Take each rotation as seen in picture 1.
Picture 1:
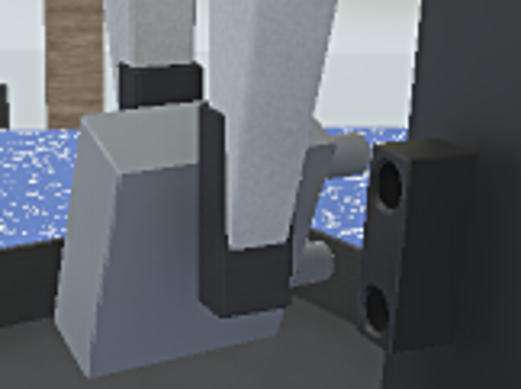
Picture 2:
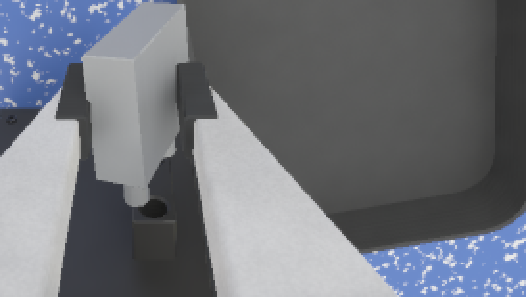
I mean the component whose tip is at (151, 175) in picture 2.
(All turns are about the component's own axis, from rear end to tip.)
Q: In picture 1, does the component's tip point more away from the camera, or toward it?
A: Away
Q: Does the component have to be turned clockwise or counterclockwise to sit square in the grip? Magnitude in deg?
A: Counterclockwise, 22°
